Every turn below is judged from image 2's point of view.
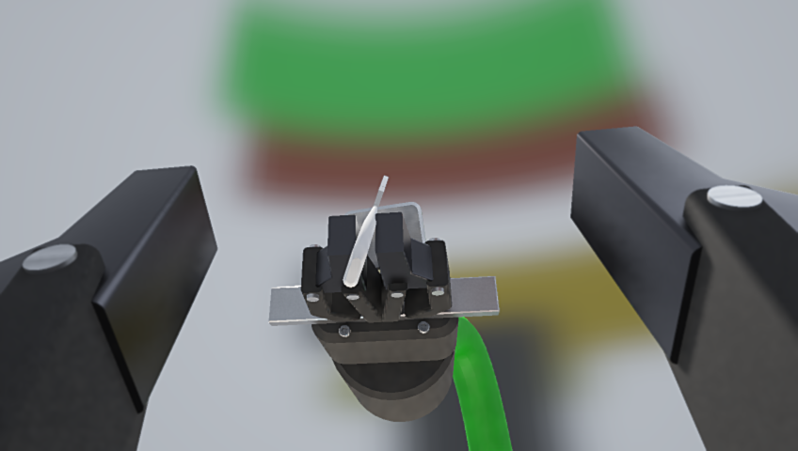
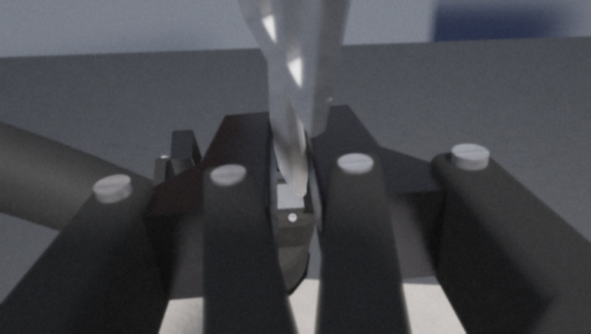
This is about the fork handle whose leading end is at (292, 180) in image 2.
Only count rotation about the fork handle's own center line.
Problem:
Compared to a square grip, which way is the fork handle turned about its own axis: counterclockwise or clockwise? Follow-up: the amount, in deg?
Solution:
Counterclockwise, 23 degrees
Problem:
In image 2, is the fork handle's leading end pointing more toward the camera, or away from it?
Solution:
Away
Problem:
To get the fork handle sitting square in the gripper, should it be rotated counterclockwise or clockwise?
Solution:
Clockwise
